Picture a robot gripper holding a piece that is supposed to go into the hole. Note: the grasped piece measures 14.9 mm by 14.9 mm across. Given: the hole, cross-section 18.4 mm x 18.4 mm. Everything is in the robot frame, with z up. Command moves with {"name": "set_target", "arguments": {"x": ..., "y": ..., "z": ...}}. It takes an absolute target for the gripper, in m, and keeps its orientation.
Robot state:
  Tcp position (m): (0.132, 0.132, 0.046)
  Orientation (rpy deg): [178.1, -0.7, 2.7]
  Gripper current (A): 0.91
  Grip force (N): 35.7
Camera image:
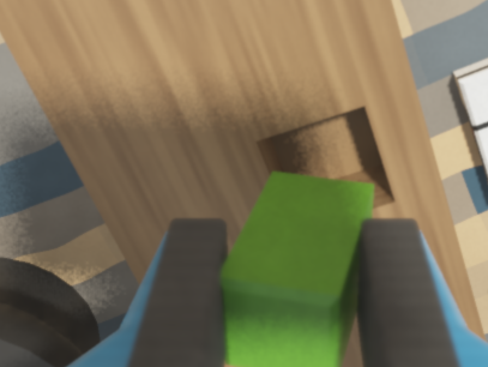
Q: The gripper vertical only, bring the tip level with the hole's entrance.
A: {"name": "set_target", "arguments": {"x": 0.132, "y": 0.132, "z": 0.032}}
